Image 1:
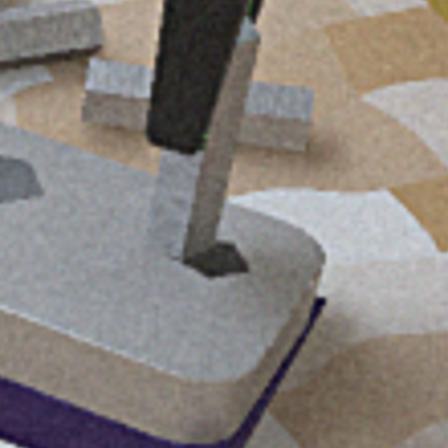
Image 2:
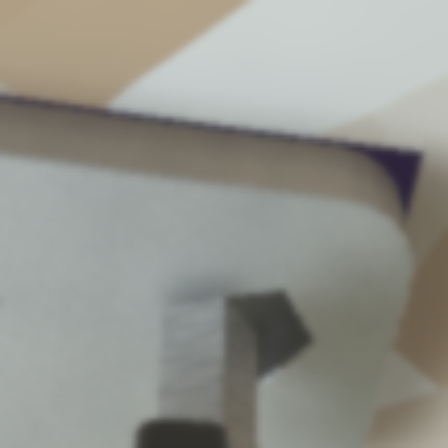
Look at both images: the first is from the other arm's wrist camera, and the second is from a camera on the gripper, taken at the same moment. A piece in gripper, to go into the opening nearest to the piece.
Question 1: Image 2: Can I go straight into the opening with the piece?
Not yet. Tilt the piece's tail end 9° toward the camera, pivoting on its tip. Turn it 6° clockwise, as seen from its tail end. Move the piece 5.2 mm right and 1.5 mm away from the camera. Then slide it straight in.
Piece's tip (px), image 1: (178, 236)
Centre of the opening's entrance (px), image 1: (210, 255)
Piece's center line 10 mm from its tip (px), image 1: (189, 184)
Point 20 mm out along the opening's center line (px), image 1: (240, 138)
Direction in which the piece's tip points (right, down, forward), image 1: [-0.06, 0.74, 0.67]
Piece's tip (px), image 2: (204, 331)
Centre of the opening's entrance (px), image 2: (253, 335)
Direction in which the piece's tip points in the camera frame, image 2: [0.03, -0.52, 0.85]
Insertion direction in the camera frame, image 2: [0.01, -0.39, 0.92]
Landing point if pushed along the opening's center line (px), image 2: (204, 326)
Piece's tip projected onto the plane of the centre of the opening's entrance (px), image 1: (177, 242)
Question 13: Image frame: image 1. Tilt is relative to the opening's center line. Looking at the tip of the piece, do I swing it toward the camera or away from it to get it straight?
Toward
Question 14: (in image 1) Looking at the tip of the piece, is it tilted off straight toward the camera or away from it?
Away
